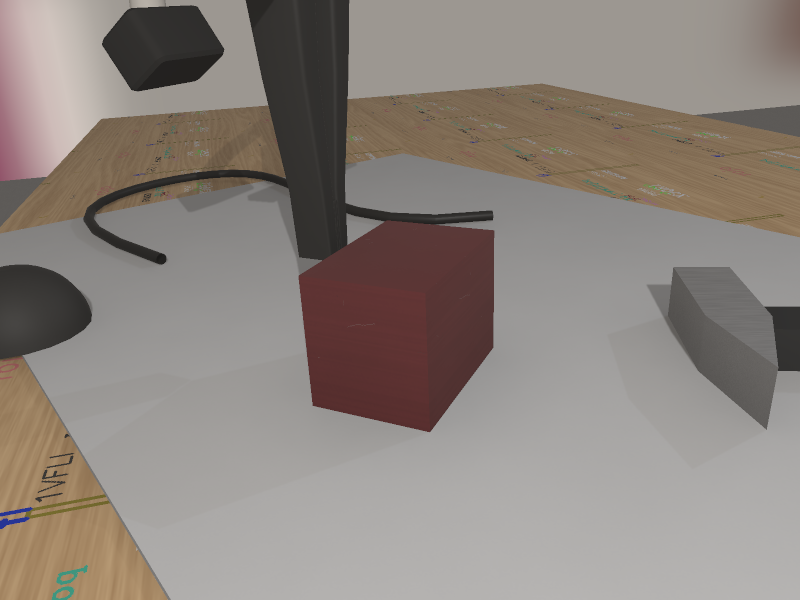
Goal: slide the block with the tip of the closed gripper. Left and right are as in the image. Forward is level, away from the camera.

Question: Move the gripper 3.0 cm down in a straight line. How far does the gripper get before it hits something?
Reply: All the way
